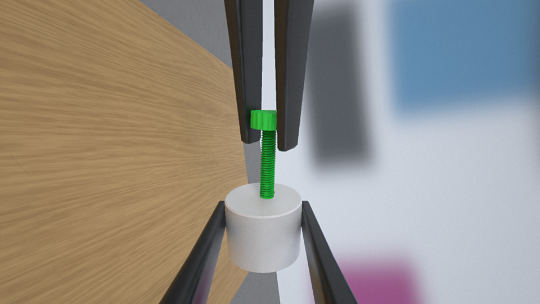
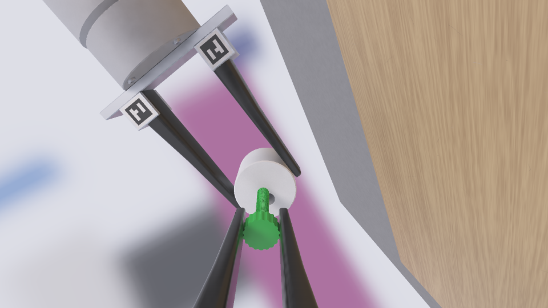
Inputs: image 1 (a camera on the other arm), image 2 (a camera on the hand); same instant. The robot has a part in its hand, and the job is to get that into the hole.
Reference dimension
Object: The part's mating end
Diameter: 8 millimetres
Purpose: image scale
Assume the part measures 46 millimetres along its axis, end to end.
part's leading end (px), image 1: (266, 196)
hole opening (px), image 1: (267, 192)
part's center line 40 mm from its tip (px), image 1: (269, 123)
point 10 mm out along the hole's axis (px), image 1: (267, 175)
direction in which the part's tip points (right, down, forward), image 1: [-0.04, 0.97, 0.24]
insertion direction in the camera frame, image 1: [0.00, 0.96, 0.29]
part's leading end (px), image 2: (263, 192)
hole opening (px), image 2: (268, 199)
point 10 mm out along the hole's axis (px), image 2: (268, 206)
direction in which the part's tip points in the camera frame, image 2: [-0.01, -0.35, 0.94]
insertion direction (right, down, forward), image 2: [-0.01, -0.29, 0.96]
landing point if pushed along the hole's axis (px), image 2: (263, 192)
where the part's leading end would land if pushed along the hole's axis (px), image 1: (266, 197)
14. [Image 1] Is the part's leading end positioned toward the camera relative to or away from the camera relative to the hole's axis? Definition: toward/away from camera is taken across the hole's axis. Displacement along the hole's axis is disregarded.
toward
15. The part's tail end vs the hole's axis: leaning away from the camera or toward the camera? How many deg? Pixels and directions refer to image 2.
away, 4 deg
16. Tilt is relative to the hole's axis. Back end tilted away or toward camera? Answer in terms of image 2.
away
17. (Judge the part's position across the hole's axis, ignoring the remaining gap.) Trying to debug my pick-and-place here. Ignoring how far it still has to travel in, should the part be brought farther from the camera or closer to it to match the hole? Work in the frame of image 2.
Farther
